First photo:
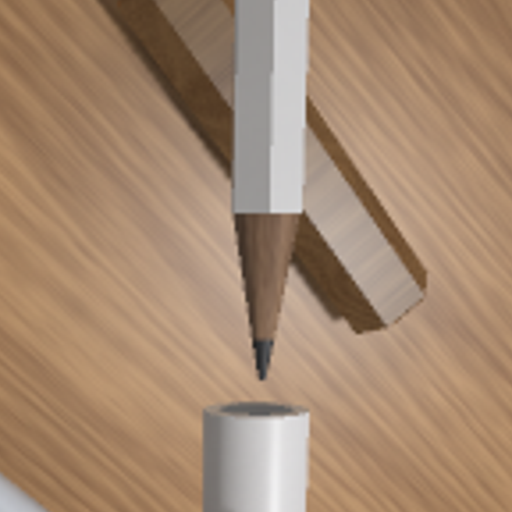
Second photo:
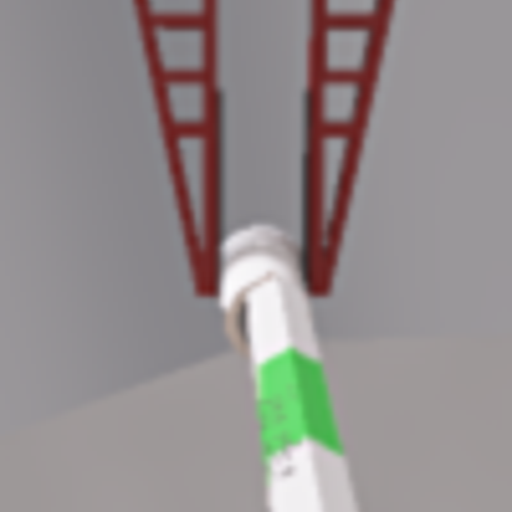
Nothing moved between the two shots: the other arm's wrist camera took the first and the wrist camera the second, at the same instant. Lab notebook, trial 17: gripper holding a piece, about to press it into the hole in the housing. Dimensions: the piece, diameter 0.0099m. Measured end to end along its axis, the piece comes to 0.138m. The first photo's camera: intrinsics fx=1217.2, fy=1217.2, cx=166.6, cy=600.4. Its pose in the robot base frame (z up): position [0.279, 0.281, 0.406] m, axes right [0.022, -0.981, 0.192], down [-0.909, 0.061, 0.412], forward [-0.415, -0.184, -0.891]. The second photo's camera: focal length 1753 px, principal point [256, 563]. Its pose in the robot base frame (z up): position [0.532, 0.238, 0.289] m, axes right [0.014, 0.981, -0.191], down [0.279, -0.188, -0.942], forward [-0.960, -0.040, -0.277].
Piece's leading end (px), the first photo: [262, 379]
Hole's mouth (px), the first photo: [256, 409]
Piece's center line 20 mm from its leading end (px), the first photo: [265, 220]
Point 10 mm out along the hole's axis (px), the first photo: [257, 337]
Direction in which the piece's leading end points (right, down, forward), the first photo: [0.00, 0.95, 0.30]
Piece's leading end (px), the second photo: [270, 274]
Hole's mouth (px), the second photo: [268, 321]
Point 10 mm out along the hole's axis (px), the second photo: [271, 337]
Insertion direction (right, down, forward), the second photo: [-0.04, -0.39, 0.92]
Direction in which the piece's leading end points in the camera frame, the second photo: [-0.04, -0.39, 0.92]
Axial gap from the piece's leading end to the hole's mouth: 0.0054 m
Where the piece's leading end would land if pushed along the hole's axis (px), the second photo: [268, 267]
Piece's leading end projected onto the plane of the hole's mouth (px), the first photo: [261, 420]
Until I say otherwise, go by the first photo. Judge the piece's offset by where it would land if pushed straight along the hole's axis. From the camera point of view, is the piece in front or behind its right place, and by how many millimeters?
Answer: In front, 9.3 mm
